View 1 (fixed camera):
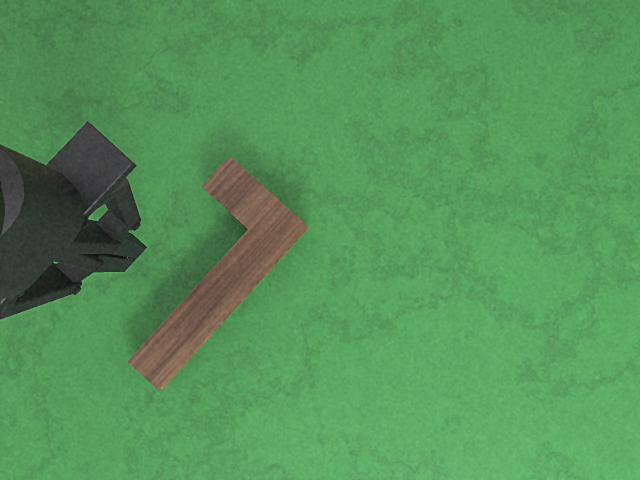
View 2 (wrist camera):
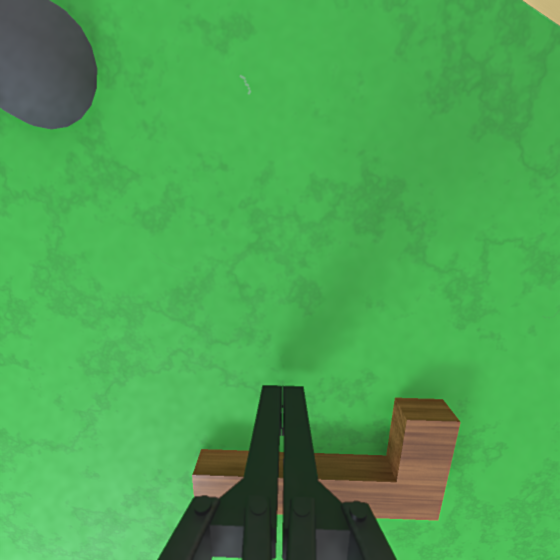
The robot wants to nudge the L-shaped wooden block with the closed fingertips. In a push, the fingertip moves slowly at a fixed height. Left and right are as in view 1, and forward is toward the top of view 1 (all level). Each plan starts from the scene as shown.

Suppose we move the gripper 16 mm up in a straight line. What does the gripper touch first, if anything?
Nothing

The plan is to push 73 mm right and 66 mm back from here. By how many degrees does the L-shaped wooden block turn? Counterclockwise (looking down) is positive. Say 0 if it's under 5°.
47

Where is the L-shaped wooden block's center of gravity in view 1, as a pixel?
(224, 270)

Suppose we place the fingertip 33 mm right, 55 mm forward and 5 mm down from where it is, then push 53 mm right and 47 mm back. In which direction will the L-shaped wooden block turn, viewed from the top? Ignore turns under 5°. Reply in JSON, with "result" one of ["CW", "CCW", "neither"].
{"result": "CW"}

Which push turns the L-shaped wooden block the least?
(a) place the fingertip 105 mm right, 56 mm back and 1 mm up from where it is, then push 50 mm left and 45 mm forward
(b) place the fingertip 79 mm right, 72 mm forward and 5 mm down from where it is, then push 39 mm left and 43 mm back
(a)

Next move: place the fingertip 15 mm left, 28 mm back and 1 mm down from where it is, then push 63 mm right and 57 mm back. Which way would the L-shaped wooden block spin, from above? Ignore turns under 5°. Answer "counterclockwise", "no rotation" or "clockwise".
counterclockwise
